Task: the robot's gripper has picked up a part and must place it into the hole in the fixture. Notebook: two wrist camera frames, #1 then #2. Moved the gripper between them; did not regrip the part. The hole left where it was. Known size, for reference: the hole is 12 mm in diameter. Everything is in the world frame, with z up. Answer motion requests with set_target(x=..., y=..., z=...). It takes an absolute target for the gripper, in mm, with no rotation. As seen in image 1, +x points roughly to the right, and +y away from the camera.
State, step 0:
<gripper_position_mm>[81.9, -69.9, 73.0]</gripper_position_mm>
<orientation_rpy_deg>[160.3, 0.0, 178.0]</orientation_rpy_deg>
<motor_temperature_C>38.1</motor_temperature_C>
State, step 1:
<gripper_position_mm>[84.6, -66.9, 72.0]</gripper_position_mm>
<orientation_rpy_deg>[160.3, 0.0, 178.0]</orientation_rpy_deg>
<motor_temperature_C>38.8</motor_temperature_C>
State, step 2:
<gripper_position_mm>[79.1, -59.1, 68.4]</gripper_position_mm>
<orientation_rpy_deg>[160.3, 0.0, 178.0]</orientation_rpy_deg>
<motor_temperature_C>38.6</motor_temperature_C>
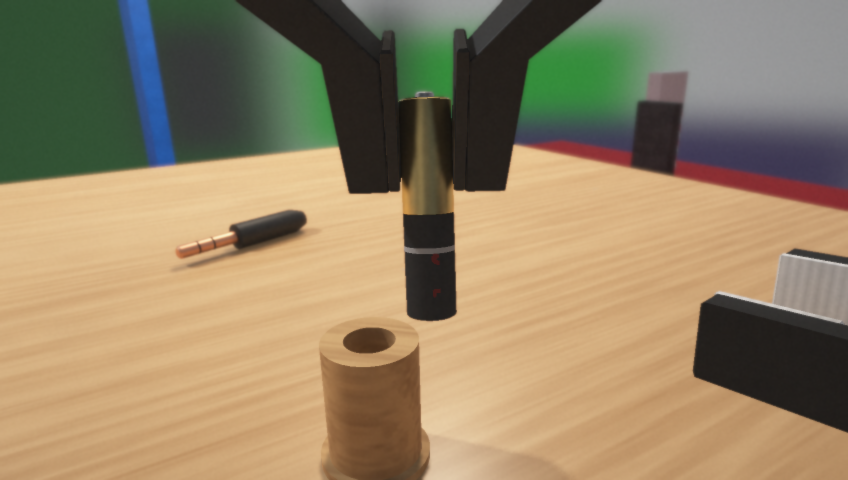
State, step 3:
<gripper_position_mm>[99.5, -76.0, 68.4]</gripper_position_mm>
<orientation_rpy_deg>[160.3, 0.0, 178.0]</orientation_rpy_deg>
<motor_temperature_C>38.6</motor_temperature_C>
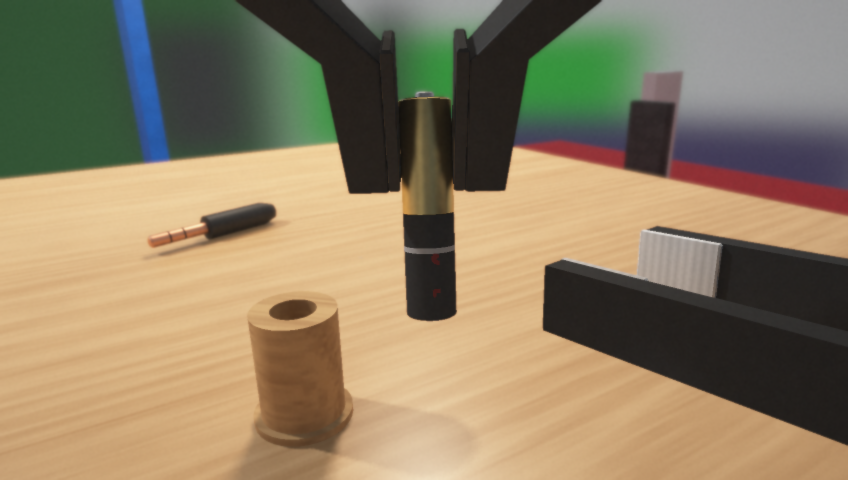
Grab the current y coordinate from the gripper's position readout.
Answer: -76.0 mm
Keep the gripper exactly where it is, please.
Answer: set_target(x=99.5, y=-76.0, z=68.4)
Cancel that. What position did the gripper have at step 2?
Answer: [79.1, -59.1, 68.4]
